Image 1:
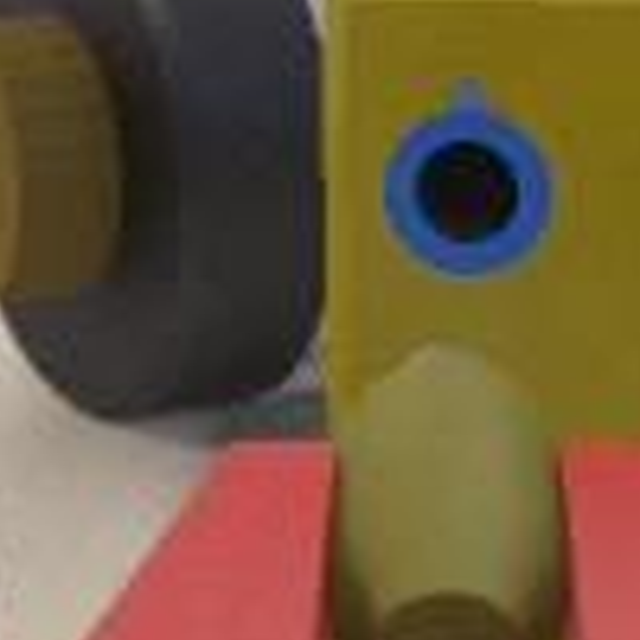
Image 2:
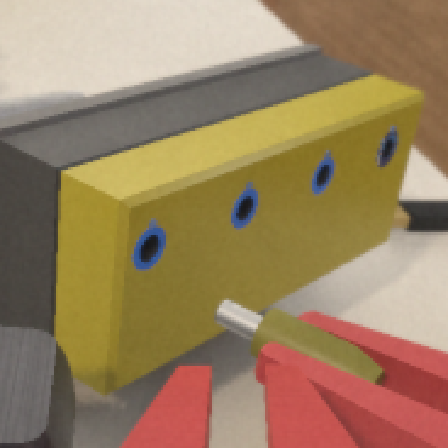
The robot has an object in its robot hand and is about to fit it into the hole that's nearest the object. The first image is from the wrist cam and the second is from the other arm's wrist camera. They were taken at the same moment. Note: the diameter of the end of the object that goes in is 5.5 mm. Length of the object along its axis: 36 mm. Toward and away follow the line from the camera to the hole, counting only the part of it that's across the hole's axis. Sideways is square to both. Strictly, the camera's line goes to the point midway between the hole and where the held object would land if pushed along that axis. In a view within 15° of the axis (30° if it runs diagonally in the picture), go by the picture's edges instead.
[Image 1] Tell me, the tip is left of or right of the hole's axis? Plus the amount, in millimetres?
4.1 mm right
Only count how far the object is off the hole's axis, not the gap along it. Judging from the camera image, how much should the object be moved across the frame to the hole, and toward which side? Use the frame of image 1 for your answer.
4.1 mm toward the left
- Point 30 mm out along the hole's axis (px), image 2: (261, 306)
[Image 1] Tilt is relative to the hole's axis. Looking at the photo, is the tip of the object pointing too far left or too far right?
It's pointing too far left.
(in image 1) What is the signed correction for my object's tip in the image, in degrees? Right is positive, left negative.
8°
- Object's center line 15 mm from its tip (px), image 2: (281, 340)
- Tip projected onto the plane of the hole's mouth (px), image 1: (488, 299)
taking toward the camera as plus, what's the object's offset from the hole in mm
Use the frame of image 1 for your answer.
-5.2 mm
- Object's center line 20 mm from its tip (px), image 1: (447, 526)
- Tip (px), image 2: (219, 309)
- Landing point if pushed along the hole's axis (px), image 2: (151, 273)
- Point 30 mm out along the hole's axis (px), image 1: (391, 321)
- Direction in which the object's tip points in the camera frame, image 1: [0.01, -0.34, 0.94]
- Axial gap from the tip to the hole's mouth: 19.1 mm
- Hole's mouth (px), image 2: (149, 248)
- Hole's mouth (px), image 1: (466, 192)
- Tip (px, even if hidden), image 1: (446, 387)
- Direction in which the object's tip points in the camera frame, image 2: [-0.84, -0.43, 0.34]
